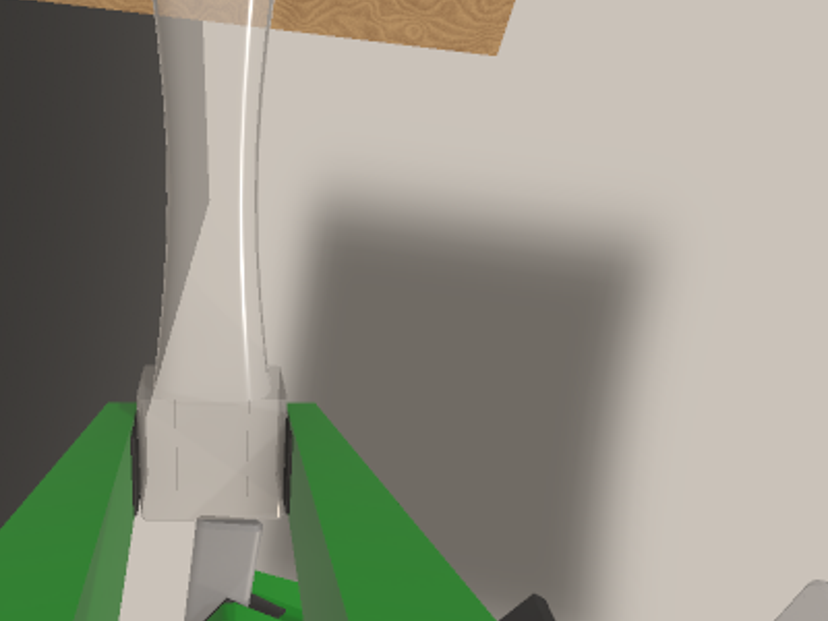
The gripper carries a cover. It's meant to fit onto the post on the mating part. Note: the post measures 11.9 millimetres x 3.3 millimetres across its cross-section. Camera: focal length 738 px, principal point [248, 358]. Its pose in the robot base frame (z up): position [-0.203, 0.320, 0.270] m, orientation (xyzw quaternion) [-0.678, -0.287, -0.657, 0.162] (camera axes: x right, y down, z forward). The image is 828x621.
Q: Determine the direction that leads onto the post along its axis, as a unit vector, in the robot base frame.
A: [0.92, -0.39, -0.03]
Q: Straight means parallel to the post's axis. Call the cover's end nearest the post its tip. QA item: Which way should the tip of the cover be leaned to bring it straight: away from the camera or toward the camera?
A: The tip should be leaned 9° away from the camera.
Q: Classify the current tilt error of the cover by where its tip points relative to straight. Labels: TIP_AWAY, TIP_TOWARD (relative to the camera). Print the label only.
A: TIP_TOWARD
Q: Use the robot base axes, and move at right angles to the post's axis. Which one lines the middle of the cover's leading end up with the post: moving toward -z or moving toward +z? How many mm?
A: 3.7 mm +z
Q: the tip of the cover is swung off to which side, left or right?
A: right
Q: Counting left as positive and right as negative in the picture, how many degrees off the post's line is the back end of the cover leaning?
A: 7°
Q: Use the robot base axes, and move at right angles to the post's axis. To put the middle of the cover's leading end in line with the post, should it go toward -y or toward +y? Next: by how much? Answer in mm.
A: 0.5 mm +y
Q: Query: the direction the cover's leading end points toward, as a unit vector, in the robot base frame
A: [0.85, -0.53, 0.10]
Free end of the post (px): [230, 520]
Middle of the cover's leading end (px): [211, 497]
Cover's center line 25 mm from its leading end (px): [212, 362]
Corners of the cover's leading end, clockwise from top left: [147, 476], [275, 475], [282, 520], [140, 521]
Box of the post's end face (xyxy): [201, 515, 258, 525]
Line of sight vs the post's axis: 47°
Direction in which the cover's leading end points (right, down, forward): [-0.02, 0.94, 0.35]
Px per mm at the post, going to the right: 5.7
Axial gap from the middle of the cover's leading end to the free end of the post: 4.9 mm
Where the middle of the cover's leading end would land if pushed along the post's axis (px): [209, 518]
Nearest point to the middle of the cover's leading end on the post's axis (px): [233, 499]
